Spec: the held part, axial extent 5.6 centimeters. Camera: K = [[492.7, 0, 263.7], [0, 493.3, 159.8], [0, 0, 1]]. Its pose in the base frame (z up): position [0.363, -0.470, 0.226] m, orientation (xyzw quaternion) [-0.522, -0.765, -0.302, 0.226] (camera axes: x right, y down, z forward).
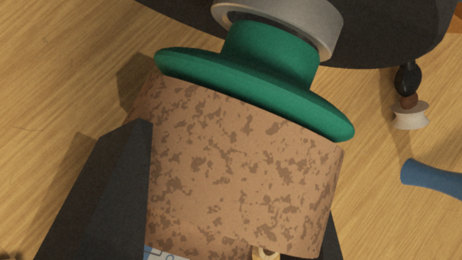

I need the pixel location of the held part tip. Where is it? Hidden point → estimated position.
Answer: (276, 41)
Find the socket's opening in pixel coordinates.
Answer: (270, 36)
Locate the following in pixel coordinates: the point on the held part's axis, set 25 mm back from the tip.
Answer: (240, 133)
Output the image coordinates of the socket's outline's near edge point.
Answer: (275, 22)
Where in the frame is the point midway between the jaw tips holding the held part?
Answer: (229, 165)
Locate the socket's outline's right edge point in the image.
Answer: (314, 53)
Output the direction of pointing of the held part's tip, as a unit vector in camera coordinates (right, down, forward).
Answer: [0.36, -0.93, 0.02]
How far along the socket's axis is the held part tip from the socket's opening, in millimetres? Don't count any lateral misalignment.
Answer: 1.2 mm
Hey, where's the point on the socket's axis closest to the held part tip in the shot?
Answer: (268, 40)
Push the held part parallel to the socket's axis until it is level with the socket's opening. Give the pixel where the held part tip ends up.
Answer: (278, 36)
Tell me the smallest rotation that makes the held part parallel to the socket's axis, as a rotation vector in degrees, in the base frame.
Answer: [0, -1, 0]
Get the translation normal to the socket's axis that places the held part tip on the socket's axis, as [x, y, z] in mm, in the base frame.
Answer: [0.0, -0.2, -2.9]
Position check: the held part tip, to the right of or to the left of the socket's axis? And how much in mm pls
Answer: 2.0 mm right
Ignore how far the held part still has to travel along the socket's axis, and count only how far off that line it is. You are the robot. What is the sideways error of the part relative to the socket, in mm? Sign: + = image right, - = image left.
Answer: +2.0 mm
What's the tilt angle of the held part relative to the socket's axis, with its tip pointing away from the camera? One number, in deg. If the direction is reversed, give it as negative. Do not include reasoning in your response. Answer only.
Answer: -1
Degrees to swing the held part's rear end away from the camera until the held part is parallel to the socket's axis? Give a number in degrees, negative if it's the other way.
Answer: -1
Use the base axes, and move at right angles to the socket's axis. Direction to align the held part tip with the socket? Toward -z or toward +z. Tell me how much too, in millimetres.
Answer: 2.9 mm -z
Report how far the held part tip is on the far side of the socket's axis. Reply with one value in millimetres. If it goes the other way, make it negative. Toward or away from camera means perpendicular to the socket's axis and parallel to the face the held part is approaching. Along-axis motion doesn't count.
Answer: -2.0
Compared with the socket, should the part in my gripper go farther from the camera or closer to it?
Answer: It should go farther from the camera.
